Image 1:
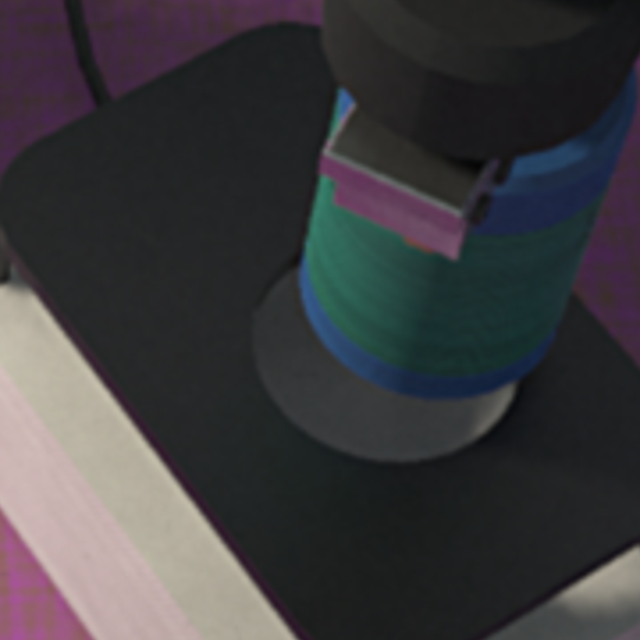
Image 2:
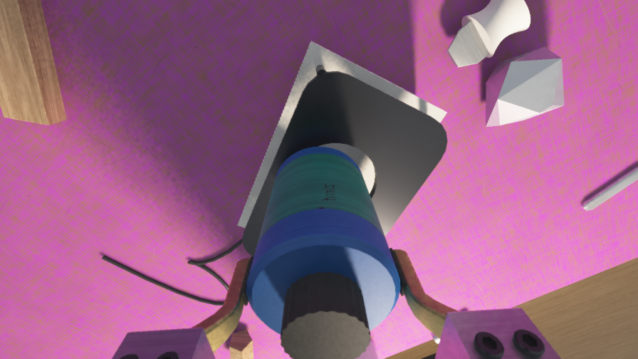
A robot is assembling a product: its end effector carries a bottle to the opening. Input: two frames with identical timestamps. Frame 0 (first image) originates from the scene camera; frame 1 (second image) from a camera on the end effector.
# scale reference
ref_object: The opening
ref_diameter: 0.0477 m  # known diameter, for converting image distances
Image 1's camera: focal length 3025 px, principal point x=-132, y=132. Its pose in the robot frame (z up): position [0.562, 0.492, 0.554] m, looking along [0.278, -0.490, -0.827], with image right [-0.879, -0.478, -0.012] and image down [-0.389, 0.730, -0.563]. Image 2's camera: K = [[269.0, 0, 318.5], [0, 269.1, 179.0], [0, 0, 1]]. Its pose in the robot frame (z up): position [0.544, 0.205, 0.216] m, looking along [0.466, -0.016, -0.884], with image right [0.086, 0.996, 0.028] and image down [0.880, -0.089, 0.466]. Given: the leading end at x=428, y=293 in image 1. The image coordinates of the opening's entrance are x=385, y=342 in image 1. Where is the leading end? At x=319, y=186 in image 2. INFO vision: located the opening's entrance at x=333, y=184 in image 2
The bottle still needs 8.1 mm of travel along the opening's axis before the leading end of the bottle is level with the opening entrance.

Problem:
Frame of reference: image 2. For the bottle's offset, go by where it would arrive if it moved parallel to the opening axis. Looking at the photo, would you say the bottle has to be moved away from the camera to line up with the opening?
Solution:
Yes
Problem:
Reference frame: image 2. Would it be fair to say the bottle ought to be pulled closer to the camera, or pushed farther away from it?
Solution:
pushed
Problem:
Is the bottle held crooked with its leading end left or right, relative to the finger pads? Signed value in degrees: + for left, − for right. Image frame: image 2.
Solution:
-1
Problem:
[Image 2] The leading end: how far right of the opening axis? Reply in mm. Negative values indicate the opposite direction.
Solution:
-7.9
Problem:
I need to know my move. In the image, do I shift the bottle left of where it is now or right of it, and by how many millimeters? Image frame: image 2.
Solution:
Right of it, 7.9 mm
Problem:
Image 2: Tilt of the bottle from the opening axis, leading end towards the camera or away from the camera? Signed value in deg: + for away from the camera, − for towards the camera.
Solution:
1
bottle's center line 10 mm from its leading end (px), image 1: x=437, y=263
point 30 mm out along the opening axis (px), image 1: x=408, y=253
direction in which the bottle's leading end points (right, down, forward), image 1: [0.00, 0.57, 0.83]
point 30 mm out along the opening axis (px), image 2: x=339, y=215
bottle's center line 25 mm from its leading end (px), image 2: x=320, y=214
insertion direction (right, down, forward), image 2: [-0.03, -0.47, 0.88]
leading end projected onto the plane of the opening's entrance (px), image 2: x=318, y=179
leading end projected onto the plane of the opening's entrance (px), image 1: x=422, y=316
